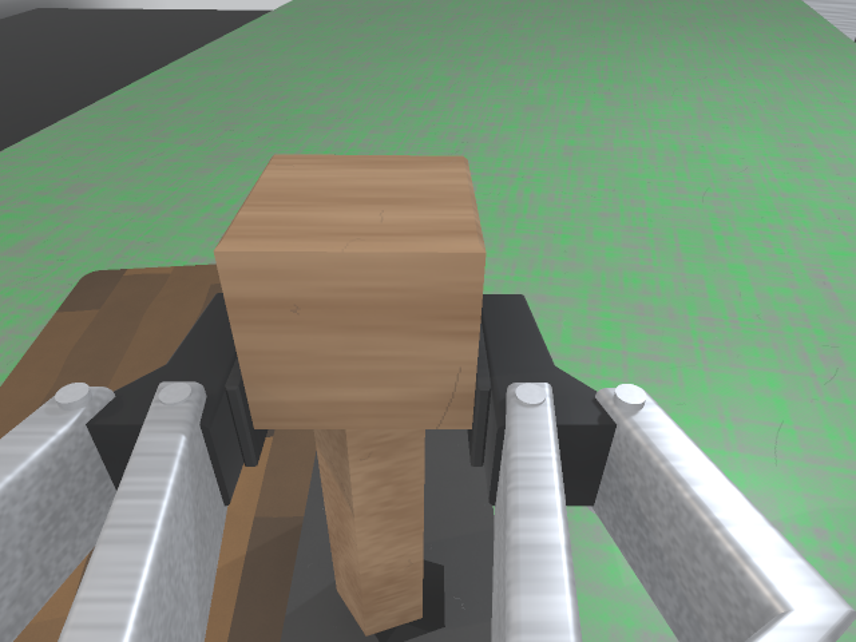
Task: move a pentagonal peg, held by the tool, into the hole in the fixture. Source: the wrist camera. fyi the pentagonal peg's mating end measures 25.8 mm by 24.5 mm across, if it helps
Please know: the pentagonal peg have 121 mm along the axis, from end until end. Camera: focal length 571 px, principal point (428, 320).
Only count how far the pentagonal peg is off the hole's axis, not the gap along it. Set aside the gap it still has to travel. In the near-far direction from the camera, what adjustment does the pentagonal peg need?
Move it nearer the camera.
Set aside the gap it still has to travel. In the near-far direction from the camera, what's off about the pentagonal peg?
It's too far from the camera.
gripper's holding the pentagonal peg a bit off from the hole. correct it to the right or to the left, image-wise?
to the right
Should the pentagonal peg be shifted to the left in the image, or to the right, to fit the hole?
It should be shifted to the right.
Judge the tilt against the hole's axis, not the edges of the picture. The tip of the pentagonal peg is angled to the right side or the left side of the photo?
It is angled to the left side.
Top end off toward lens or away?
away
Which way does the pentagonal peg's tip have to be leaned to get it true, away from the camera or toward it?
Away
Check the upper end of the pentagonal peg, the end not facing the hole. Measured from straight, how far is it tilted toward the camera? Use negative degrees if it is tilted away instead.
-4°
